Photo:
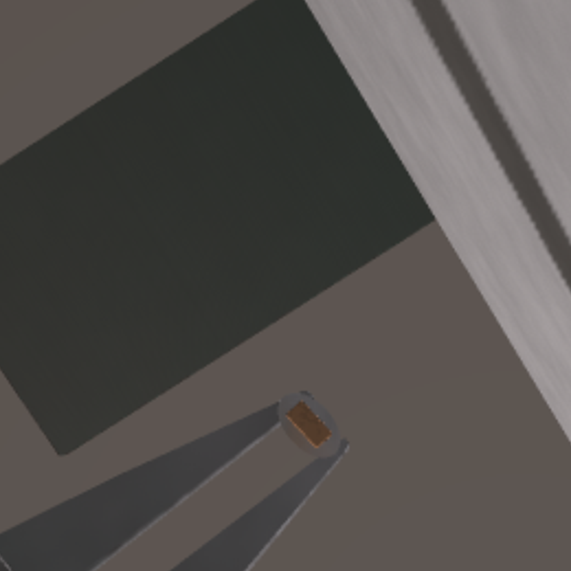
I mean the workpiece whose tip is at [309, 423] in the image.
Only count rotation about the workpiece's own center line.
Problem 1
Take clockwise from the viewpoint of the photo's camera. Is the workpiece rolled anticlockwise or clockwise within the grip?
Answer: Anticlockwise
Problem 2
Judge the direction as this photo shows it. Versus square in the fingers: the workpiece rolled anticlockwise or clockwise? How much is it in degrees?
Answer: Anticlockwise, 6 deg
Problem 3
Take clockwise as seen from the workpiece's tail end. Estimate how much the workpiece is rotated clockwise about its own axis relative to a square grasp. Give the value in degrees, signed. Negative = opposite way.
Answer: 6
